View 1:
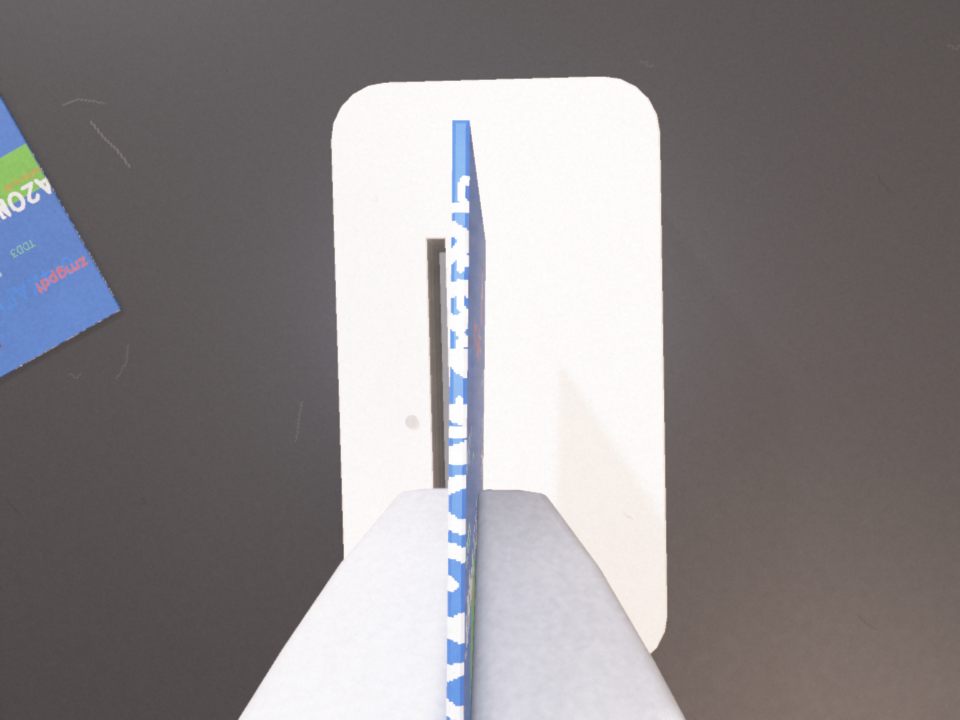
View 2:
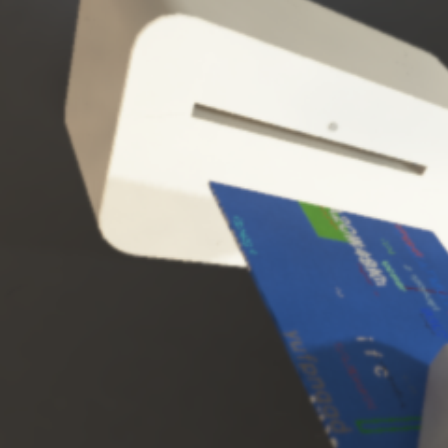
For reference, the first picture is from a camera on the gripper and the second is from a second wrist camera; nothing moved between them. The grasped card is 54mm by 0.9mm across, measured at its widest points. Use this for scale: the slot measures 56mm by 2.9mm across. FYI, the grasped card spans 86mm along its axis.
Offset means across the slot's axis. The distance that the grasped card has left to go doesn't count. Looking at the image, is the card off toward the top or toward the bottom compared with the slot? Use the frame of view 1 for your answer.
It's off toward the bottom of the image.
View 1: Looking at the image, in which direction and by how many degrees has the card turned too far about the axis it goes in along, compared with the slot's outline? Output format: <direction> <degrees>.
clockwise 2
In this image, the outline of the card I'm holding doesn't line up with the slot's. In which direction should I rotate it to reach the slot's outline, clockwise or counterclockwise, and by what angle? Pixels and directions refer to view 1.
Counterclockwise, 2°.
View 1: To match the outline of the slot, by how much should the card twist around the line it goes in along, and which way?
Anticlockwise, 2°.
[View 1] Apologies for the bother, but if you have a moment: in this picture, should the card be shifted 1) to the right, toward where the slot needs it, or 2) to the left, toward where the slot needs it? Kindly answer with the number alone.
2
